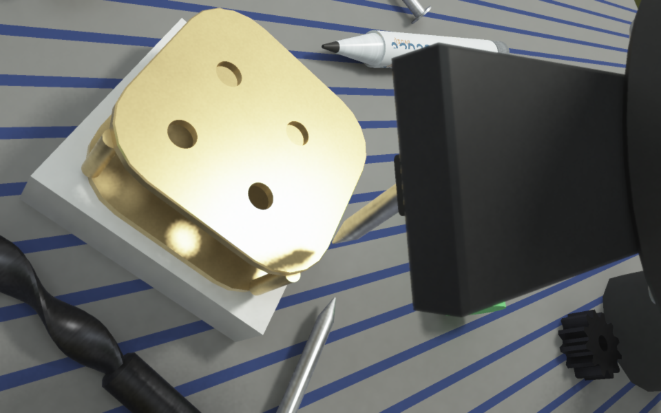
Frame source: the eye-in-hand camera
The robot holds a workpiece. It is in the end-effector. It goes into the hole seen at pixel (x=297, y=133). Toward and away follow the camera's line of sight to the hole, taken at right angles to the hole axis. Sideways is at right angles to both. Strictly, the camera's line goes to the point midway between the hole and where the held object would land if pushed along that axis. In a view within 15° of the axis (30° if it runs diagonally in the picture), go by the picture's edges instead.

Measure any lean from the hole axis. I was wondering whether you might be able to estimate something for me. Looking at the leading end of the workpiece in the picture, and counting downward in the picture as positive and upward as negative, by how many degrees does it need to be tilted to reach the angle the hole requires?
-7.3°

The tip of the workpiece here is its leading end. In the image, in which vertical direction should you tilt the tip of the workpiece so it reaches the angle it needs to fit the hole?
Up

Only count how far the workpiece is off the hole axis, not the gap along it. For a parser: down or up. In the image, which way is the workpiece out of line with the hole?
down

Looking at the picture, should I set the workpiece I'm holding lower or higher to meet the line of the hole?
higher

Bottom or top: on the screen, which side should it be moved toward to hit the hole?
top
